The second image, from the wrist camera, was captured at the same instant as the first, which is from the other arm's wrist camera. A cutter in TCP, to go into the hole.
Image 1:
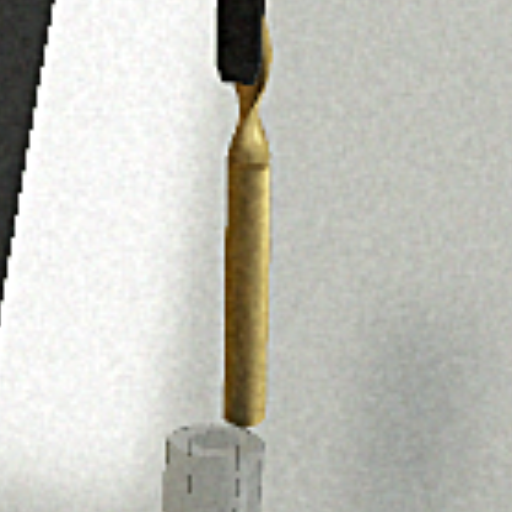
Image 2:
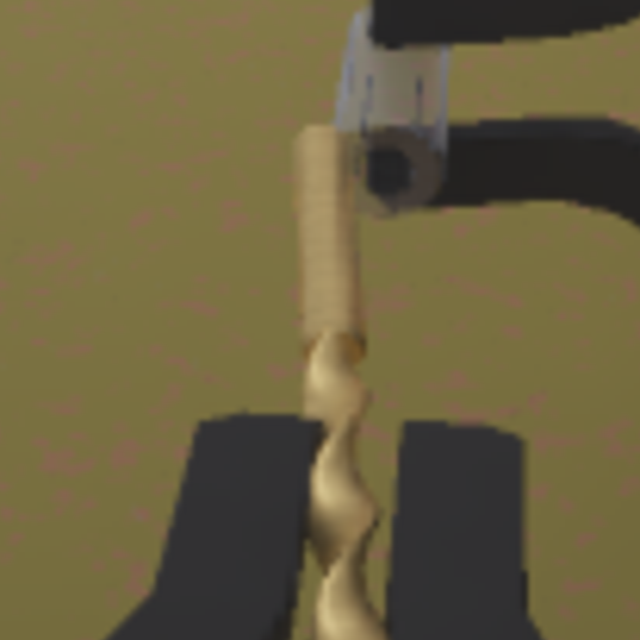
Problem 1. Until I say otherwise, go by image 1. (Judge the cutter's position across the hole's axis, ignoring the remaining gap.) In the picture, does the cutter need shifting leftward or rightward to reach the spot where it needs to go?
It needs shifting leftward.
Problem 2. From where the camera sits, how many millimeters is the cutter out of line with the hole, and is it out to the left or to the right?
2.9 mm, to the right
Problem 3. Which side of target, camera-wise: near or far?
Far.
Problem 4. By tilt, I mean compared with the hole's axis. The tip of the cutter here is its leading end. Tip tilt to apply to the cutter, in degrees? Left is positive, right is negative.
+1.6°
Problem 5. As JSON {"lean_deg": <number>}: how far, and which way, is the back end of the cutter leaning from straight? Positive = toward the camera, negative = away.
{"lean_deg": 6.7}
